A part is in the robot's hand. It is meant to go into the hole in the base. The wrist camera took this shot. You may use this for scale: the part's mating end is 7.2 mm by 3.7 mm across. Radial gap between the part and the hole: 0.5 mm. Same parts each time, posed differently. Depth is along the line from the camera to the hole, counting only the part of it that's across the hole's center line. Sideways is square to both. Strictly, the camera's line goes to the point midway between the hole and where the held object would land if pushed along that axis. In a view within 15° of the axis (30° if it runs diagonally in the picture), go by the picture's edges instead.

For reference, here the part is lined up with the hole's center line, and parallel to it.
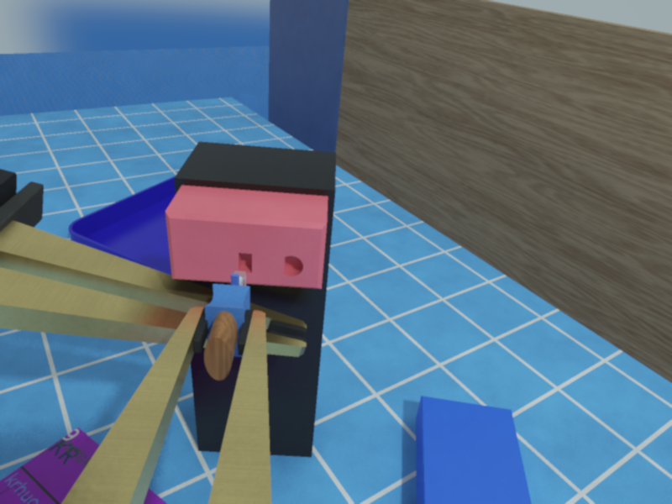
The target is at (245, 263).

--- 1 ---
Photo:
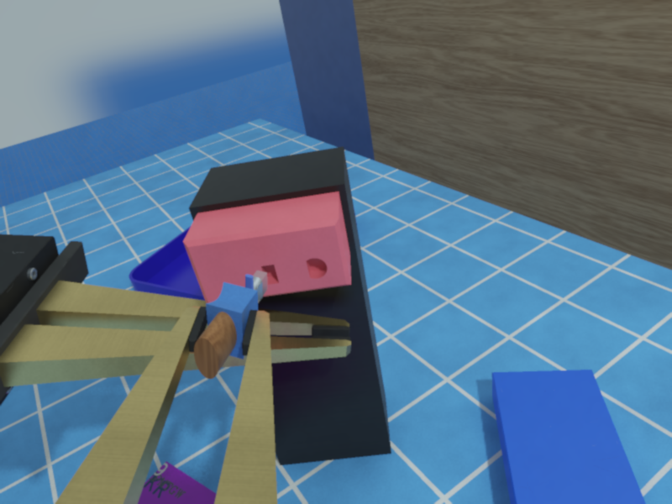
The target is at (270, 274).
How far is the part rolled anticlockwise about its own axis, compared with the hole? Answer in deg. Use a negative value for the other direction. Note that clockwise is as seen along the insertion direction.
-14
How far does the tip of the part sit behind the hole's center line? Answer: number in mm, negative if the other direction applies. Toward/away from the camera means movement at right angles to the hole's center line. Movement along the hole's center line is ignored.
-4.2
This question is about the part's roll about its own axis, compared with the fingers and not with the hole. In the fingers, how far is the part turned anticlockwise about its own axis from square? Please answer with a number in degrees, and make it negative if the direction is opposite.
0

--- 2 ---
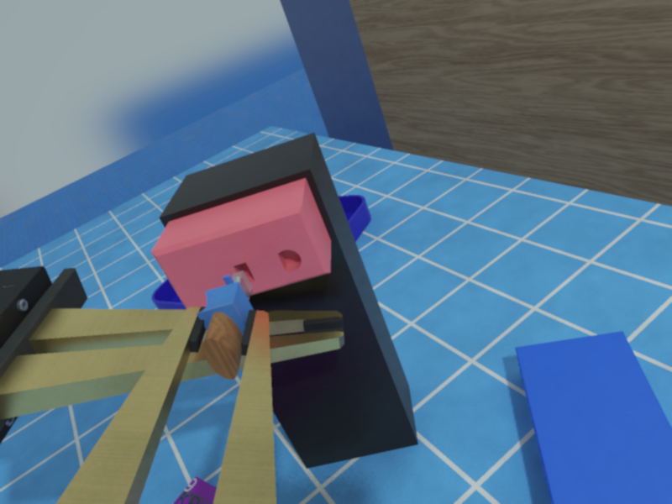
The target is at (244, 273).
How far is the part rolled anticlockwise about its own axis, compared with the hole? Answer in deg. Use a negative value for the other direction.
0
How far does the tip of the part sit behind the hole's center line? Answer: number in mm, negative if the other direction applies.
0.1
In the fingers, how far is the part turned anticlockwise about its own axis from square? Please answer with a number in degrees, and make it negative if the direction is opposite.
24

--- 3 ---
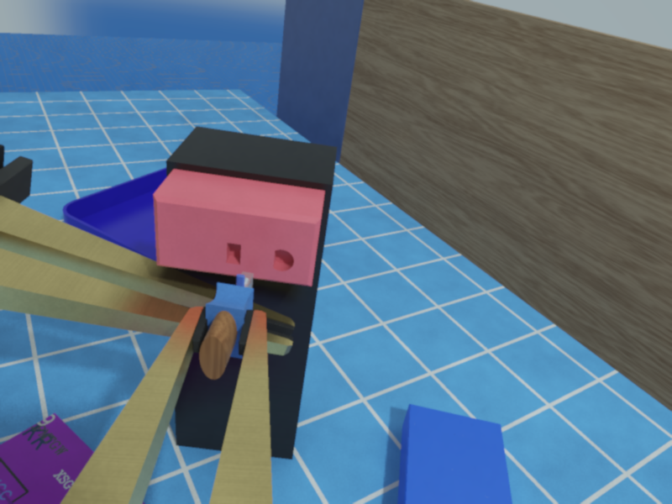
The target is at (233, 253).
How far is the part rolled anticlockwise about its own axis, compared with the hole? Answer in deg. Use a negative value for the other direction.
1
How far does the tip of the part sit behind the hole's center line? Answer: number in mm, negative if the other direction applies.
4.9
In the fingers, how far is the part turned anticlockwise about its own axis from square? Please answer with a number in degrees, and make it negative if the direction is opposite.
-3

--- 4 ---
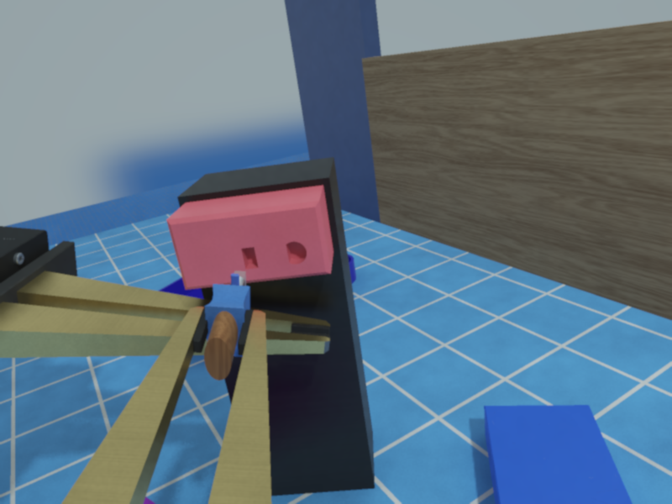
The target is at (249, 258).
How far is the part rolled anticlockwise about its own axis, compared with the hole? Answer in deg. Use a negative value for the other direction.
-13
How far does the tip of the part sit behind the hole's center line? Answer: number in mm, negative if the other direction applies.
2.9
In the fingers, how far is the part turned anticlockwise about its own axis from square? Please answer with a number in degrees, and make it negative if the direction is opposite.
0

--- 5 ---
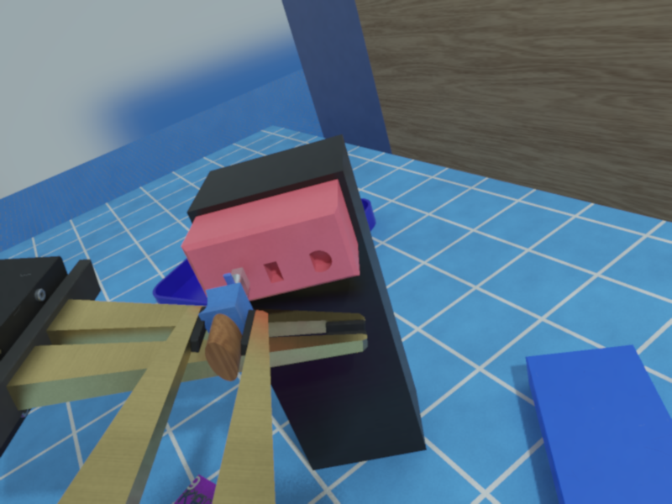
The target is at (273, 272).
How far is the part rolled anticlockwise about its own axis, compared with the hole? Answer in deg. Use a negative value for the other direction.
-2
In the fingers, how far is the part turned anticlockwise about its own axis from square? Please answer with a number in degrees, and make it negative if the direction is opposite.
19
